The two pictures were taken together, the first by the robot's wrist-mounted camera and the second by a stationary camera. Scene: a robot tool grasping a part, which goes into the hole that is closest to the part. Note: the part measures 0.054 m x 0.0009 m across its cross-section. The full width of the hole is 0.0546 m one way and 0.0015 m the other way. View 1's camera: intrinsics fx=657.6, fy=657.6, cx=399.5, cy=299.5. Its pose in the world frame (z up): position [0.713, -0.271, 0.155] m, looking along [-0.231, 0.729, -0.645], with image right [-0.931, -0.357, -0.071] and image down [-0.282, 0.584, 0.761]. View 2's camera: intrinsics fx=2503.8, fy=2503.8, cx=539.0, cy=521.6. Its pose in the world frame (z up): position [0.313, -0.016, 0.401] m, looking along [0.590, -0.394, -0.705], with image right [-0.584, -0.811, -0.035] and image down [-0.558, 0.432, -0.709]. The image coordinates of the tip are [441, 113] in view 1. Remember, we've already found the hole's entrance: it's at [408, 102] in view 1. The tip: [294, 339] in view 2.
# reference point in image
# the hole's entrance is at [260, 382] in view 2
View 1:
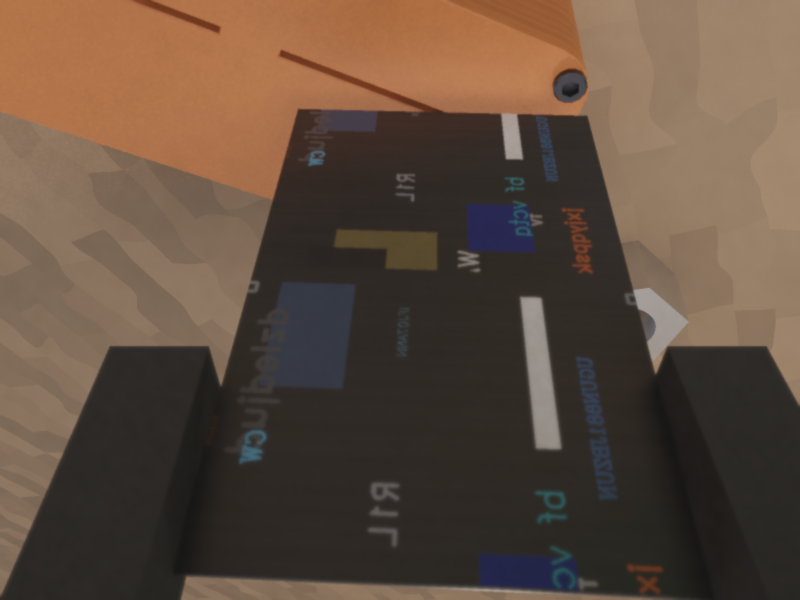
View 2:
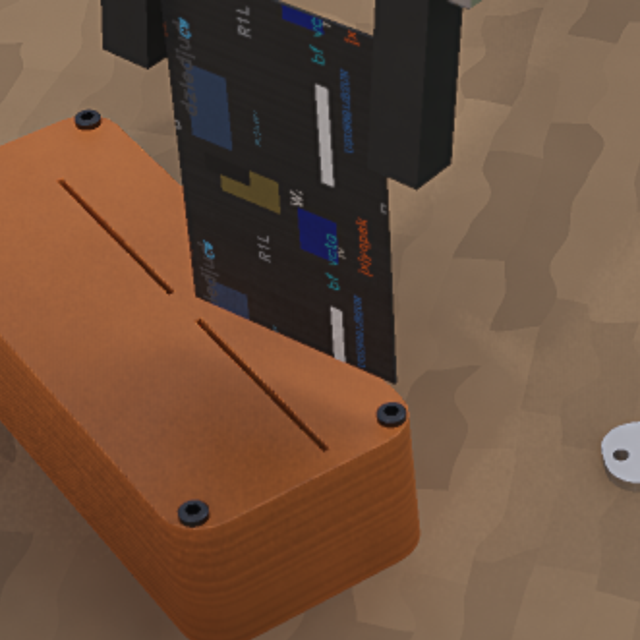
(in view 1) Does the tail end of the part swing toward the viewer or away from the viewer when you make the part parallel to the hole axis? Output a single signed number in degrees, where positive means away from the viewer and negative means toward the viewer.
2

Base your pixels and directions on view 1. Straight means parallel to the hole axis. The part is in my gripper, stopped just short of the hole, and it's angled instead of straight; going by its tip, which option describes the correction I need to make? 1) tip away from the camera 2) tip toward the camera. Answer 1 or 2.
2

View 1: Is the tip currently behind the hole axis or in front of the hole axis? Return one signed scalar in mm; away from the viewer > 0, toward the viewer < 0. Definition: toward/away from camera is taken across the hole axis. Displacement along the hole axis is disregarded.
-5.7

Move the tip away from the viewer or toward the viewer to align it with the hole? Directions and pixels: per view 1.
Away

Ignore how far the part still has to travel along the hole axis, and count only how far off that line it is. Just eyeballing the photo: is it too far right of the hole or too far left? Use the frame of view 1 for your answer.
It's too far right.

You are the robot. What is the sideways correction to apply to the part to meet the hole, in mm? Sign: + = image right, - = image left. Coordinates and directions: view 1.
-6.6 mm

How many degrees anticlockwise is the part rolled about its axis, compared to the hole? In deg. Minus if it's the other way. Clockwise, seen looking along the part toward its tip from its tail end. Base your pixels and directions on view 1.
21

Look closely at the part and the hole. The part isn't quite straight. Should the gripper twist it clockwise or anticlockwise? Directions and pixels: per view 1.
clockwise

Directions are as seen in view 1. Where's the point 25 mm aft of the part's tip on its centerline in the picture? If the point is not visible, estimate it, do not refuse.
[441, 198]

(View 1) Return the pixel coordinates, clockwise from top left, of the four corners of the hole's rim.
[284, 51], [525, 143], [521, 148], [282, 58]

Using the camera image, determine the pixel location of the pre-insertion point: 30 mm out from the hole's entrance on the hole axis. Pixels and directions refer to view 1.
[398, 199]

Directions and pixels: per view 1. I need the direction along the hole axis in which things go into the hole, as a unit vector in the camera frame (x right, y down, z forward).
[0.07, -0.76, 0.65]

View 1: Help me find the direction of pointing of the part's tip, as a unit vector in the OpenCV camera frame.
[0.05, -0.74, 0.67]

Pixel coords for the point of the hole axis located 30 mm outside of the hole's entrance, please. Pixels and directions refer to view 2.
[244, 276]

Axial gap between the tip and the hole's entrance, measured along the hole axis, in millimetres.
11.5 mm

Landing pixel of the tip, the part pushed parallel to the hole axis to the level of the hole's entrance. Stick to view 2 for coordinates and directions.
[299, 379]

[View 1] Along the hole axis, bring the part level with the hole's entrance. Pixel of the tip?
[443, 80]

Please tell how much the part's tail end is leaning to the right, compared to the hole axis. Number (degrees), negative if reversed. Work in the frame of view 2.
2
